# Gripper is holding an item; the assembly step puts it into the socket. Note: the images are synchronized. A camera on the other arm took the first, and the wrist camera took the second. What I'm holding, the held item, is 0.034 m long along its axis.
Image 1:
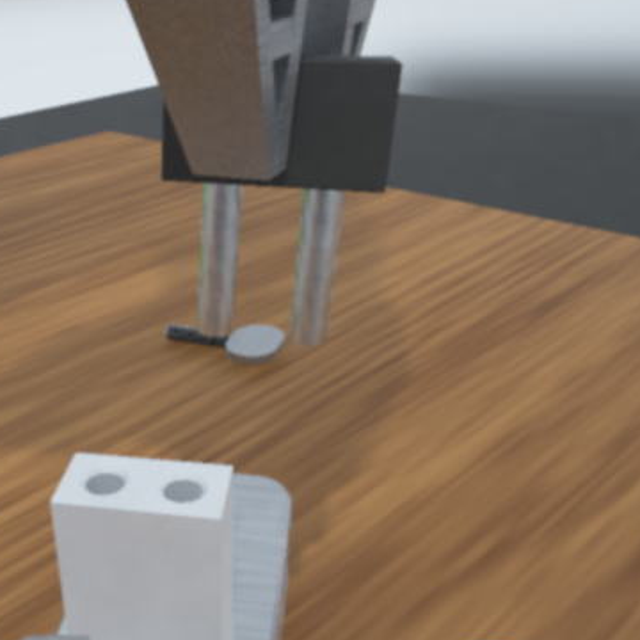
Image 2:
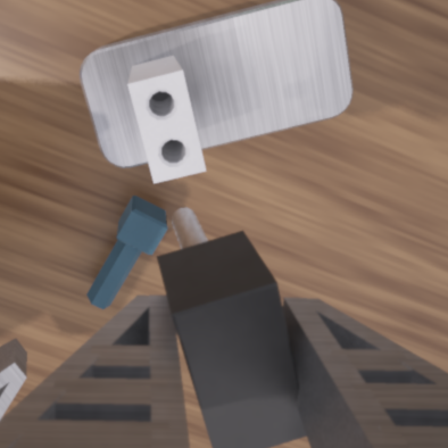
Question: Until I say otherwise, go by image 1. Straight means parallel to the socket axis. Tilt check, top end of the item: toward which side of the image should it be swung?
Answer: Left
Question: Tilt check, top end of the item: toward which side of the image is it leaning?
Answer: Right
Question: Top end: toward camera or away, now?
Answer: away
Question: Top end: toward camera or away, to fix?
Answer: toward
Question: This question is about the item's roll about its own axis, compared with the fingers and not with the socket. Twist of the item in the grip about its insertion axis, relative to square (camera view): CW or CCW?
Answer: CCW
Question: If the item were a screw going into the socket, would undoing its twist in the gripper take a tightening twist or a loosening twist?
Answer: It would take a tightening twist of 16 degrees.
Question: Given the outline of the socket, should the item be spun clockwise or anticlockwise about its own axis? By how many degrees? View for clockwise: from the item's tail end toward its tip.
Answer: clockwise, 1 degree
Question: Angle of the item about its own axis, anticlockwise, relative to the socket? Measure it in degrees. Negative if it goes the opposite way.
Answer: 1
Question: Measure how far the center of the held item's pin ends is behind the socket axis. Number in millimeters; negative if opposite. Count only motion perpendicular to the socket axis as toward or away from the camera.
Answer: -4
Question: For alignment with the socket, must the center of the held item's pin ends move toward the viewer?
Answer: no
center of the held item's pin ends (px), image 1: [260, 334]
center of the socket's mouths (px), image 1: [143, 483]
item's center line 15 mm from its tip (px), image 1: [270, 219]
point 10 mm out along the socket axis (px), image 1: [139, 427]
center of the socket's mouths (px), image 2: [167, 128]
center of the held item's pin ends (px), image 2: [191, 245]
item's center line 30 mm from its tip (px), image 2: [237, 359]
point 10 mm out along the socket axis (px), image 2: [170, 139]
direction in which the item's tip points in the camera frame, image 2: [-0.11, -0.30, 0.95]
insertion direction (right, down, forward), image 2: [0.00, -0.27, 0.96]
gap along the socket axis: 26 mm
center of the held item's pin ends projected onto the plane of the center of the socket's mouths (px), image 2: [181, 195]
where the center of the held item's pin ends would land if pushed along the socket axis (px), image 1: [258, 497]
